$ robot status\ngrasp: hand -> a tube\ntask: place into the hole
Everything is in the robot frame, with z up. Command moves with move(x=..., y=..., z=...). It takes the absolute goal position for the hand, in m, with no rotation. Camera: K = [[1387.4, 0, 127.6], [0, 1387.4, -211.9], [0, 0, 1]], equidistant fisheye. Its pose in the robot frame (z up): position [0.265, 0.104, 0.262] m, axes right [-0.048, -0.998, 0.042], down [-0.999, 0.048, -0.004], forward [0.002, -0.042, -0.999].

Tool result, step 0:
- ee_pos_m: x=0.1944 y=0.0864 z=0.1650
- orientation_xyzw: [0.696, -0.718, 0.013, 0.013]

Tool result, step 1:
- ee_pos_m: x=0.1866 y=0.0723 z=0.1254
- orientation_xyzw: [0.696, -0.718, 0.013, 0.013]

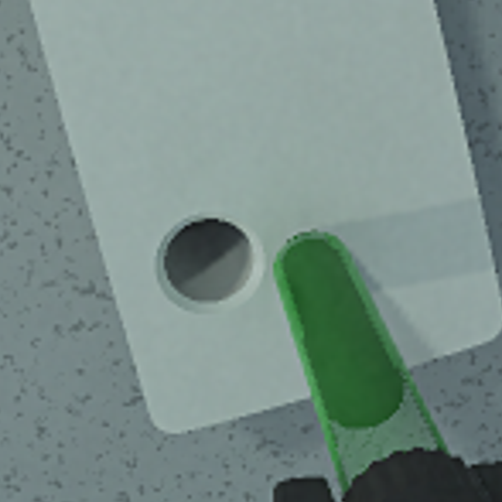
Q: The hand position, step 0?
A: x=0.1944 y=0.0864 z=0.1650

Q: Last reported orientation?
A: [0.696, -0.718, 0.013, 0.013]

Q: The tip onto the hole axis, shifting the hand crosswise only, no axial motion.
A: move(x=0.1882, y=0.0886, z=0.1254)
